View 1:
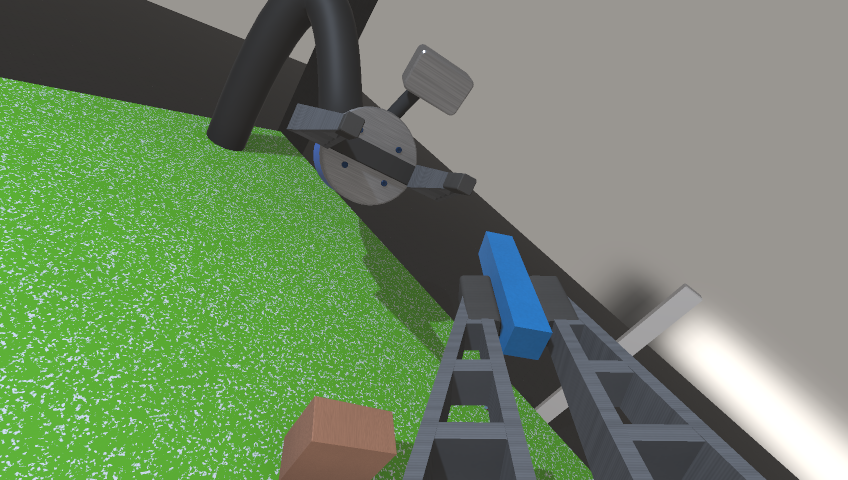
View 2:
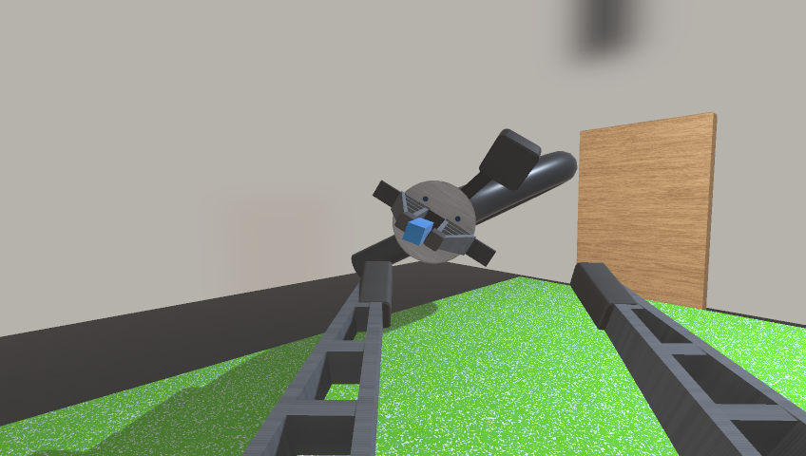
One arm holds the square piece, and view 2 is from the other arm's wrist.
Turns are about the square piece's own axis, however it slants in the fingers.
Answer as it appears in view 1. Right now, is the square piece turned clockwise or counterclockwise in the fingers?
Clockwise
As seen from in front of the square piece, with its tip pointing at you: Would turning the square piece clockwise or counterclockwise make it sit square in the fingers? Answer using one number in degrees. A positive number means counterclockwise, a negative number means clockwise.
-12.1
